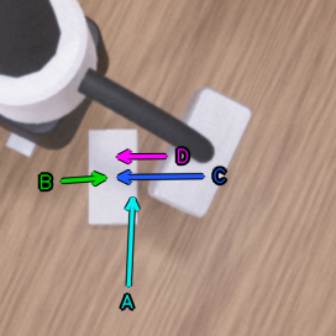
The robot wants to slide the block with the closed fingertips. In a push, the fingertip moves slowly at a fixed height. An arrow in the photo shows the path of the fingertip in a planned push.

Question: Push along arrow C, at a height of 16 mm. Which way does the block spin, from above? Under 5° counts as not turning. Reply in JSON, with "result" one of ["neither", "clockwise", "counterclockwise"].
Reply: {"result": "neither"}
